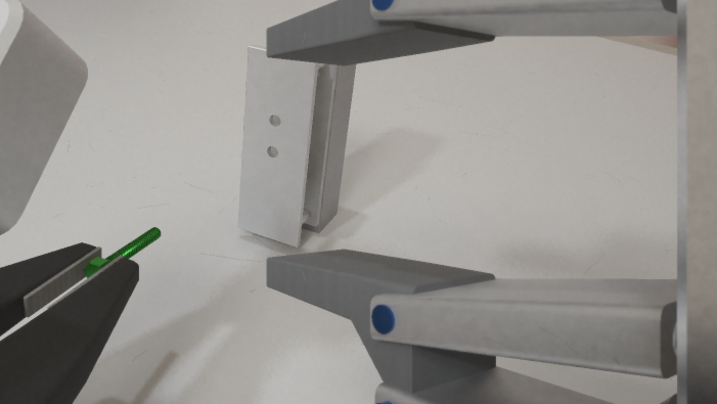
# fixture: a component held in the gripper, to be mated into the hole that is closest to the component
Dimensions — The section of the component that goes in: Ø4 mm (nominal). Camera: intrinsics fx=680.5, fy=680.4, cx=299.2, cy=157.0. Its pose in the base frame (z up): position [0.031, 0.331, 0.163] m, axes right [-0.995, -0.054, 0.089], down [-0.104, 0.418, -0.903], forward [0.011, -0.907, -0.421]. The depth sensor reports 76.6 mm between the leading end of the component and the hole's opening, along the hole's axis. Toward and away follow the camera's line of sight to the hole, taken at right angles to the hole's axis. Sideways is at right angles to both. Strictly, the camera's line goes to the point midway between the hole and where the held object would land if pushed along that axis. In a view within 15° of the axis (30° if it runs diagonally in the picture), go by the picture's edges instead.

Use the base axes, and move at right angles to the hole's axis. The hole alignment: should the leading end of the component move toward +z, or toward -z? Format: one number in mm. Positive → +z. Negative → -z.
0.0
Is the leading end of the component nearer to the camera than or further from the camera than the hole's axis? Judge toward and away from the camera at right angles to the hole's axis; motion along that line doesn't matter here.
further
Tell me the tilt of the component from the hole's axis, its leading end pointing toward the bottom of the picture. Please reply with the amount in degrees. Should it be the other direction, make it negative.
+1
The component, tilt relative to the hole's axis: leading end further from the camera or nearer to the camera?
further
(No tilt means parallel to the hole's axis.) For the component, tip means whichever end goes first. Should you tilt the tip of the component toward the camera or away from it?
toward
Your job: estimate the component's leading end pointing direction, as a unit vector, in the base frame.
[-0.27, -0.95, -0.15]
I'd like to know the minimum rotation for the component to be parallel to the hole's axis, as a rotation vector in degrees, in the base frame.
[-8, 3, -6]
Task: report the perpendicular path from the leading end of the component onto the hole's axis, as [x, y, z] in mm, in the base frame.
[-2.1, 0.8, 0.0]
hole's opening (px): (272, 152)
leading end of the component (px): (156, 232)
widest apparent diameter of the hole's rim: 12 px
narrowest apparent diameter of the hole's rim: 10 px
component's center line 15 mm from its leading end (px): (130, 249)
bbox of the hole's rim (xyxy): [267, 146, 278, 157]
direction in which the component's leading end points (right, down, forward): [0.30, -0.23, 0.92]
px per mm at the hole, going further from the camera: 2.0
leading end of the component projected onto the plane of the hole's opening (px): (267, 150)
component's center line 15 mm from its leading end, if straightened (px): (126, 254)
